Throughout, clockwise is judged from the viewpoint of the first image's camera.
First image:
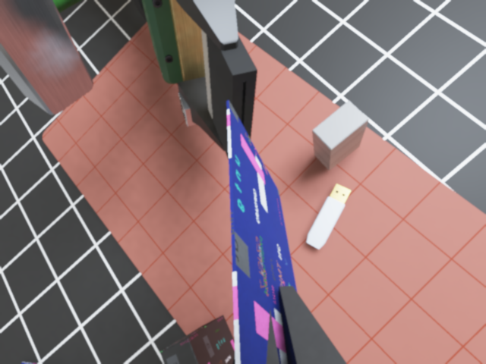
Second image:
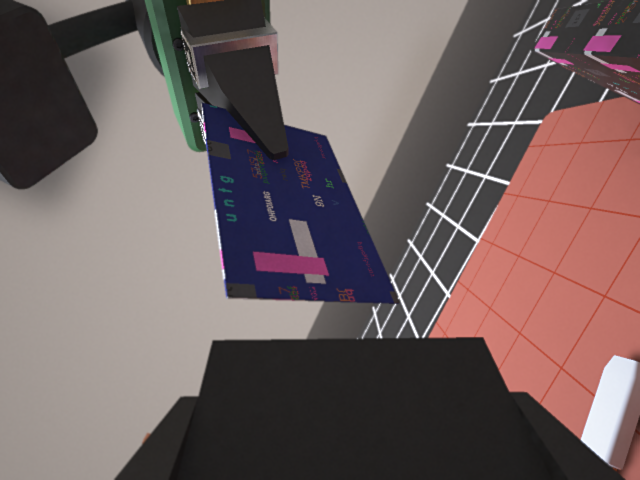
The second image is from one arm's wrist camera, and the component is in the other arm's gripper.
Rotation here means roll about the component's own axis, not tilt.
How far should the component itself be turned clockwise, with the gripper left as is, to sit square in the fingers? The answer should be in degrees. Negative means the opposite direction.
23

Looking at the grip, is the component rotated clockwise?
No
